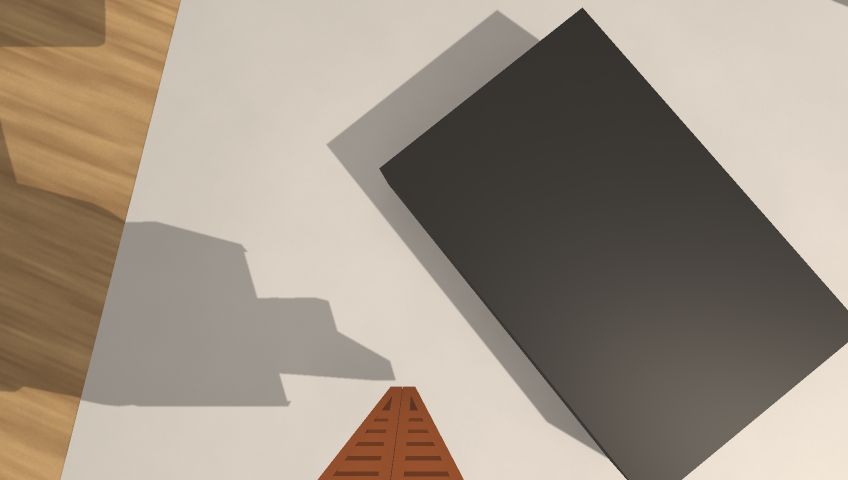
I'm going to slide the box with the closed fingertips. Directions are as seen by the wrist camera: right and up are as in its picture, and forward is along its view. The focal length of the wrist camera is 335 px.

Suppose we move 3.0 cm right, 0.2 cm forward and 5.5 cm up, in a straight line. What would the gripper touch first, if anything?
The box
